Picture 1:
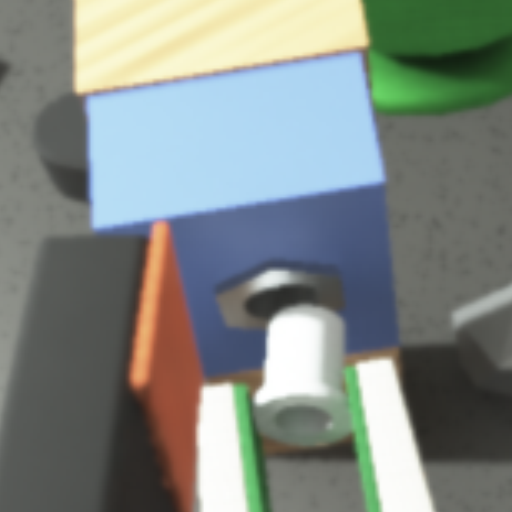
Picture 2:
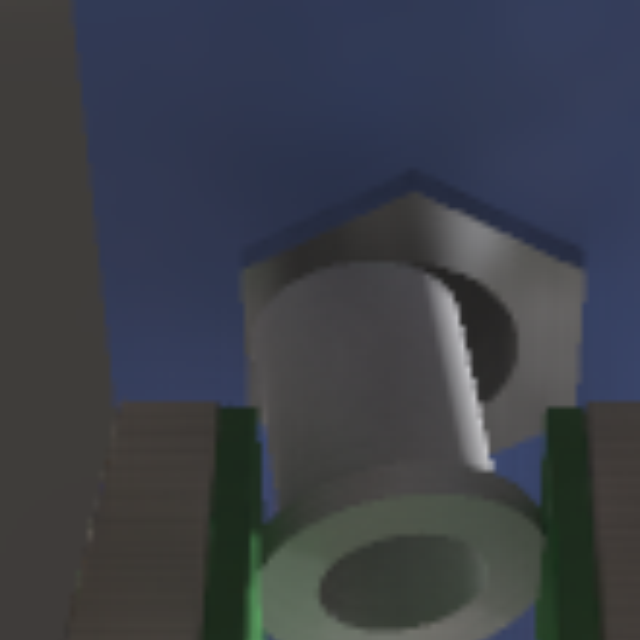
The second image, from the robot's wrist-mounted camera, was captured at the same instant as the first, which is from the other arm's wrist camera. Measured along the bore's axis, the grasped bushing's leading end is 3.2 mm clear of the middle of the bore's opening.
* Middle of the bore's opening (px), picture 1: (282, 302)
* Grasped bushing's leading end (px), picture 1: (307, 327)
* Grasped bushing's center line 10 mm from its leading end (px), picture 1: (305, 379)
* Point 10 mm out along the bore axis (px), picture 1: (290, 359)
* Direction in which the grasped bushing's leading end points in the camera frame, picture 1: [-0.01, -0.72, 0.69]
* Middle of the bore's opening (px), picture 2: (412, 347)
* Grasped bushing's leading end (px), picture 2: (355, 331)
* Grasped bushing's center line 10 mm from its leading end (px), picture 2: (381, 472)
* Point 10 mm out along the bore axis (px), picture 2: (412, 464)
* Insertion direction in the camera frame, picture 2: [0.00, -0.72, 0.69]
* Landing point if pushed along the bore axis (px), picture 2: (356, 295)
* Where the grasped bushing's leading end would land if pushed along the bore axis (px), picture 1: (305, 309)
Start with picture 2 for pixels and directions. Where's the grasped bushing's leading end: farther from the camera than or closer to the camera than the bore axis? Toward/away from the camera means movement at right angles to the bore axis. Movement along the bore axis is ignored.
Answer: Closer
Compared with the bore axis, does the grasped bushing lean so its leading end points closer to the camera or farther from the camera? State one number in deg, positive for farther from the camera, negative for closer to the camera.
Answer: -10
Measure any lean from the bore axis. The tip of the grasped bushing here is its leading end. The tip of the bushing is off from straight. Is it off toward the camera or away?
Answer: toward
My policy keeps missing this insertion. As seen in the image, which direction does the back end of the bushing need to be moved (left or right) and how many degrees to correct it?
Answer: Left, 9 degrees
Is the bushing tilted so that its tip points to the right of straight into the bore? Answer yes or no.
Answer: no
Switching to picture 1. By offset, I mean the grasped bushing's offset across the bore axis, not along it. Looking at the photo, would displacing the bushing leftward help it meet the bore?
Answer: Yes
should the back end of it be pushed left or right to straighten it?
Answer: right
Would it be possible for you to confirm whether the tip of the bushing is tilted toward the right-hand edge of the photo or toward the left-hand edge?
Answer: It is tilted toward the right-hand edge.
